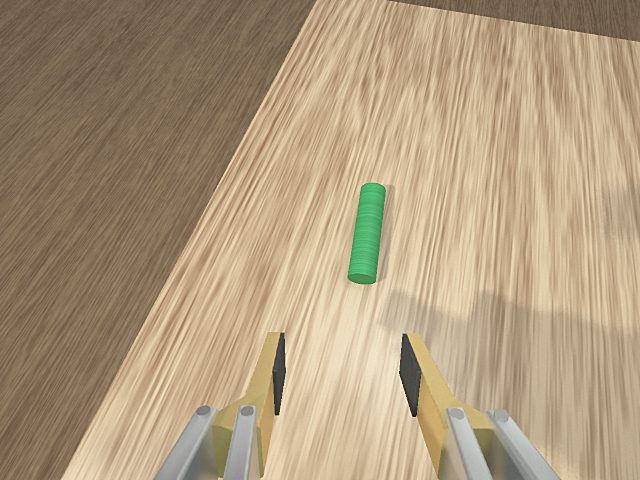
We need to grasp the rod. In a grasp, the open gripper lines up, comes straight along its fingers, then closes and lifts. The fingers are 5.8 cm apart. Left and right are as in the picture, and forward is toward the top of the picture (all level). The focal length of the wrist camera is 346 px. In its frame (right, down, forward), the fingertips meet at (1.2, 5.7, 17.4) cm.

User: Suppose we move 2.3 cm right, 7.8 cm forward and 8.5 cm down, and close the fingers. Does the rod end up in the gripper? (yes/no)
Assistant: yes

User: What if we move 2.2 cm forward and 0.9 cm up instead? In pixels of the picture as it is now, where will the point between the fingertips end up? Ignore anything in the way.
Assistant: (342, 305)

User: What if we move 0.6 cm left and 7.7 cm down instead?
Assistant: (328, 370)
